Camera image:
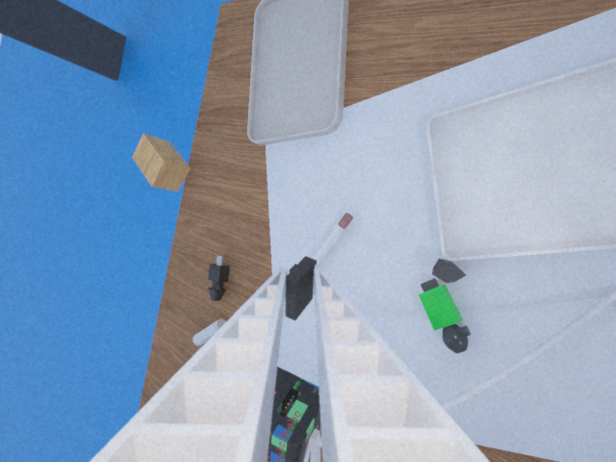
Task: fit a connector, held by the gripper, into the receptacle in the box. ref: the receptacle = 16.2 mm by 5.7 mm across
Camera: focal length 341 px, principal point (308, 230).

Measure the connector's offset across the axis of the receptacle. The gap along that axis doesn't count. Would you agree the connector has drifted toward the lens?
No
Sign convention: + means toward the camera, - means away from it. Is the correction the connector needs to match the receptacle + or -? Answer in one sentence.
The correction is +.
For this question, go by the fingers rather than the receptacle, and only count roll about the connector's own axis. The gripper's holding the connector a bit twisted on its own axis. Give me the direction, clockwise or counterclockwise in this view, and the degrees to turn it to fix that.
Counterclockwise, 29.4°
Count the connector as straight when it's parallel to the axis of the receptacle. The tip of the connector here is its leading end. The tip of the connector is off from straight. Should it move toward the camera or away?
toward
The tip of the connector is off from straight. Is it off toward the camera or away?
away
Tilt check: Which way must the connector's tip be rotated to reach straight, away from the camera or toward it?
The tip must be rotated 7.7° toward the camera.
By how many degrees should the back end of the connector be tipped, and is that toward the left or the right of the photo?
3.0°, toward the right.
